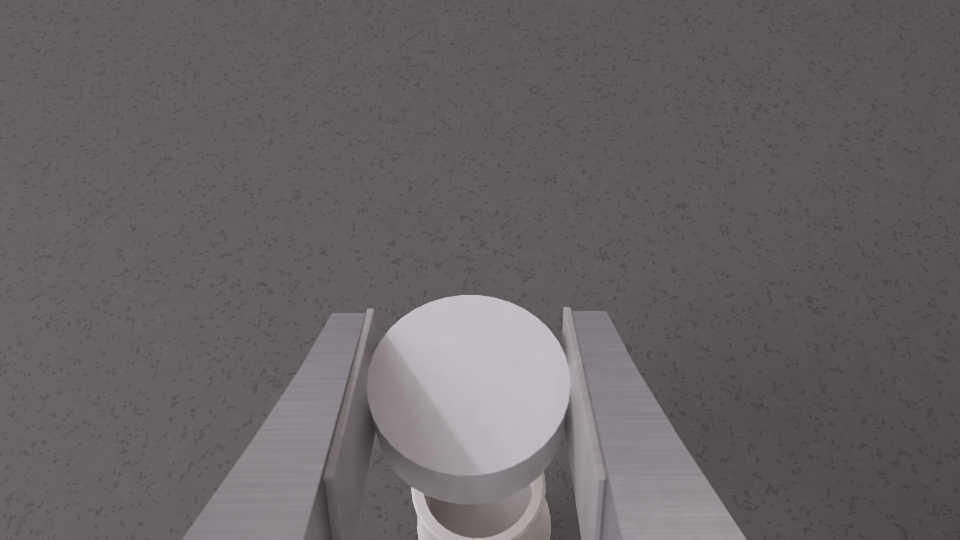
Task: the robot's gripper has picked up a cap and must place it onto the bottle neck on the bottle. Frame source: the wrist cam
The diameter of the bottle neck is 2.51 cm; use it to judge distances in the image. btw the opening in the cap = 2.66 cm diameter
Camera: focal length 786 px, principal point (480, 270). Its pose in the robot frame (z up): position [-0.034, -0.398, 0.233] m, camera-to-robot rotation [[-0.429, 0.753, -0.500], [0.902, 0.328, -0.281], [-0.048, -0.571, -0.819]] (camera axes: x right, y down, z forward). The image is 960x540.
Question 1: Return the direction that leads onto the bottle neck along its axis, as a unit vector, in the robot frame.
[0.00, 0.00, -1.00]
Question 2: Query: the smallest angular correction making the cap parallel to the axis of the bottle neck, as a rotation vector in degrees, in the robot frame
[1, 3, 0]
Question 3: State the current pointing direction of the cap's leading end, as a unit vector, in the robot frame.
[0.05, -0.02, -1.00]
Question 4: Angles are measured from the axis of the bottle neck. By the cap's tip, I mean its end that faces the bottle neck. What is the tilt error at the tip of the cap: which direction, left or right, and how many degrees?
Left, 2°
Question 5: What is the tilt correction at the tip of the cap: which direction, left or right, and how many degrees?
Right, 2°
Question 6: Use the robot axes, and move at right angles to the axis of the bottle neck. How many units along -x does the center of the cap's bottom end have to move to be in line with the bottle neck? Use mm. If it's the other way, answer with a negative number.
-2.1
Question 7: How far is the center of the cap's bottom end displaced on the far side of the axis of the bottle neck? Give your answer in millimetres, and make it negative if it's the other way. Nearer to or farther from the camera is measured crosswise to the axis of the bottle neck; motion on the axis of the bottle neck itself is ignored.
2.3
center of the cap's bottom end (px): (470, 412)
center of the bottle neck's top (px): (478, 482)
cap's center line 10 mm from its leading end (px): (468, 382)
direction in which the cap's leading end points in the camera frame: [0.01, 0.60, 0.80]
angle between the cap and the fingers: 63°
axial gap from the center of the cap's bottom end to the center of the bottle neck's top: 25.5 mm
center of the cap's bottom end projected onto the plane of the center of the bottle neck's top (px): (477, 470)
